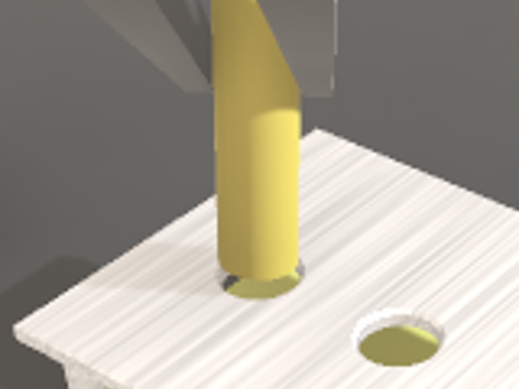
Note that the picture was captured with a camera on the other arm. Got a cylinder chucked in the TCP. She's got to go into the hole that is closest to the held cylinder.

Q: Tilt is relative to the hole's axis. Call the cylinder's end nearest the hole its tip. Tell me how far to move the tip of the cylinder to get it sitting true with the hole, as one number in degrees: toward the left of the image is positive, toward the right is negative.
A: -6°
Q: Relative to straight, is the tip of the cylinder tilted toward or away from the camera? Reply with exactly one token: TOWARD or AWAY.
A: TOWARD
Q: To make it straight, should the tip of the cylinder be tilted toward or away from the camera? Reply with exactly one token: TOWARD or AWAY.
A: AWAY
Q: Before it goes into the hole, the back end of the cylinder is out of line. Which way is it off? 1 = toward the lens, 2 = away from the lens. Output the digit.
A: 2
